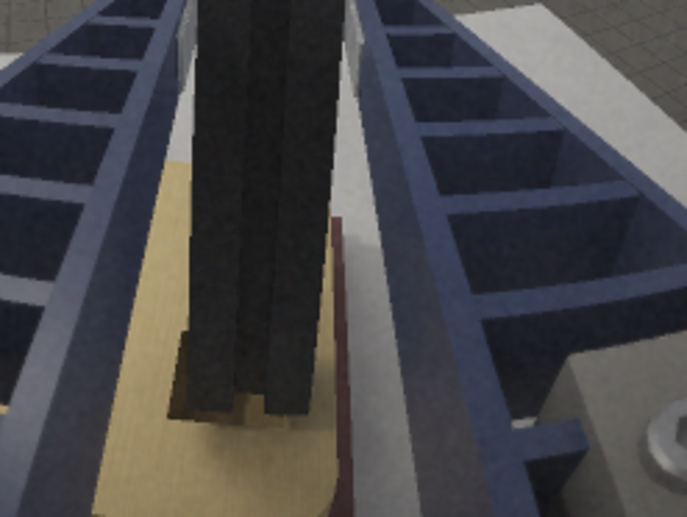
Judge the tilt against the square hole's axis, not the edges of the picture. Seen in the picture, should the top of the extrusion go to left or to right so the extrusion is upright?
left
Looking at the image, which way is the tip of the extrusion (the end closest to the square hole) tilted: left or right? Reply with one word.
left
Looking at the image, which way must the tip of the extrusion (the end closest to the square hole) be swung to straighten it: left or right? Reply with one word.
right
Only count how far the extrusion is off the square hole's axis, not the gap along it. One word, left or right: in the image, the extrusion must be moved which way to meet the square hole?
left
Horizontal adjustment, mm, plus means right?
-3 mm
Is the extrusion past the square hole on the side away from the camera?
No
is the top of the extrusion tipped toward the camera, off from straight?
no
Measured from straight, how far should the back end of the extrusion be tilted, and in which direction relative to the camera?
20.1°, toward the camera
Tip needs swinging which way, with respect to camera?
Away from the camera.
